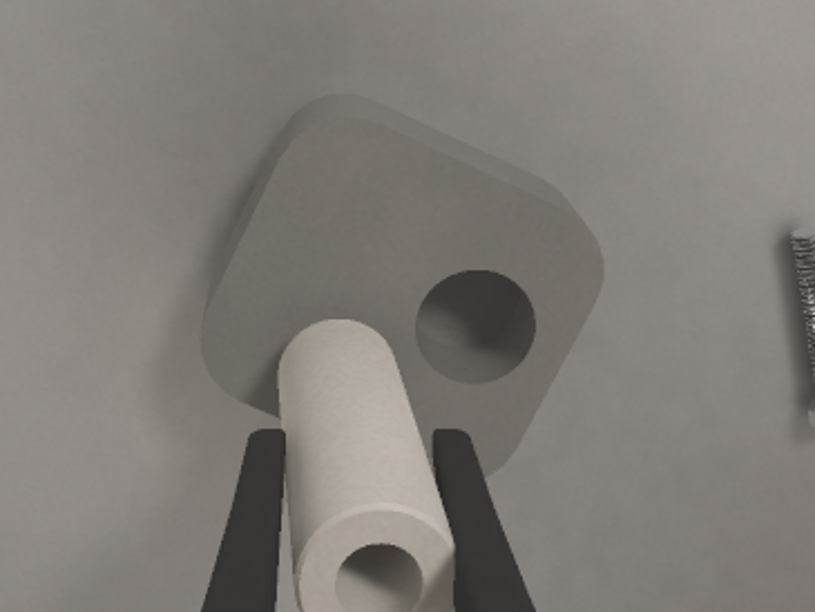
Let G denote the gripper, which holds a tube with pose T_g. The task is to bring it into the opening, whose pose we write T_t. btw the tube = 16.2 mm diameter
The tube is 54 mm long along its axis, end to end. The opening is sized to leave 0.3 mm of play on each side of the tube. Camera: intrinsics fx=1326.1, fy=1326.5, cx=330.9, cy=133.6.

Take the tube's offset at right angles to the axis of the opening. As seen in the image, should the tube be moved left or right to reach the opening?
Right
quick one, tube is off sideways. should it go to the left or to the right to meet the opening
to the right
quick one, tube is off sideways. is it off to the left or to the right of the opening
to the left
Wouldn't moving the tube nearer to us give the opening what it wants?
Yes
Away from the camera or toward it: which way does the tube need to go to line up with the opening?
toward
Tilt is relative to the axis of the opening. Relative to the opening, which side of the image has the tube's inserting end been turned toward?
Left
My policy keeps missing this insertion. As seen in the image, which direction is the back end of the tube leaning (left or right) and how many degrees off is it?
Right, 2.6 degrees
